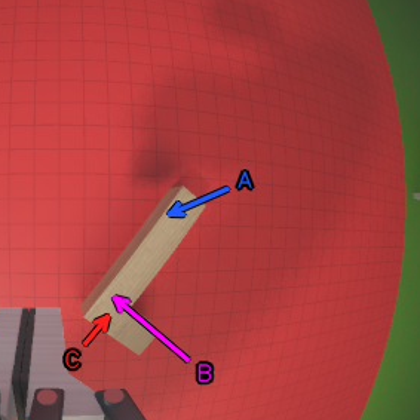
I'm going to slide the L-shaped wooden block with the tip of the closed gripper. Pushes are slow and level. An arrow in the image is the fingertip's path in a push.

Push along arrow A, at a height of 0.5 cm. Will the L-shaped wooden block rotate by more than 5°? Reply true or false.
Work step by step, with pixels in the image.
The push goes from (227, 189) to (170, 213).
In the image, it goes mostly left.
The center of mass is at (139, 273).
The push's line passes above the center of mass.
Pushing left, above the center of mass, turns it counterclockwise.
Answer: true
